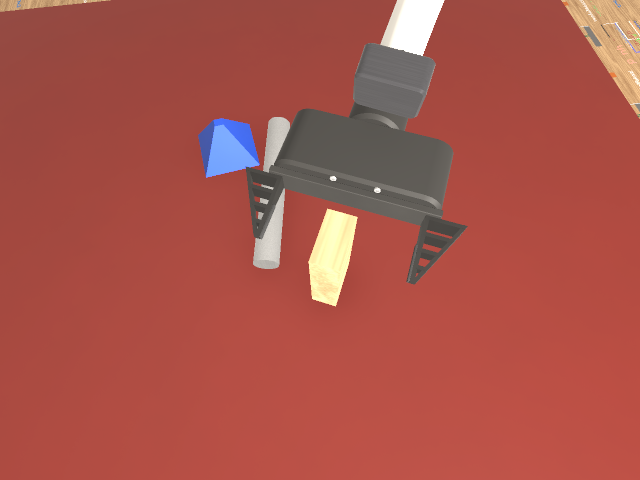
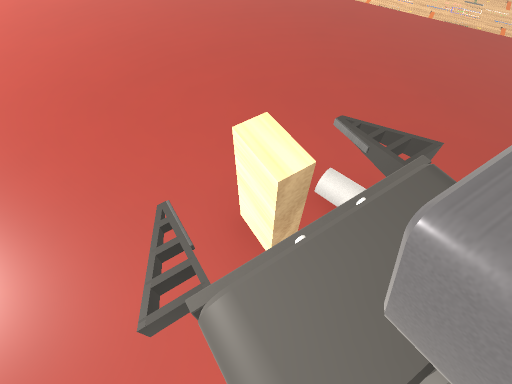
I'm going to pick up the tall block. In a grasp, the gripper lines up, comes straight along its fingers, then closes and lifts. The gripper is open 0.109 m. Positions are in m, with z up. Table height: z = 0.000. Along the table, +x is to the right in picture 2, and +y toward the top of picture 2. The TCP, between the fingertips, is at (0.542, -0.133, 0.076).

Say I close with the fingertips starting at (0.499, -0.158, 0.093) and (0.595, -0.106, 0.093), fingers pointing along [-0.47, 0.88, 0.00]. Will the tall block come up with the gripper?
Yes
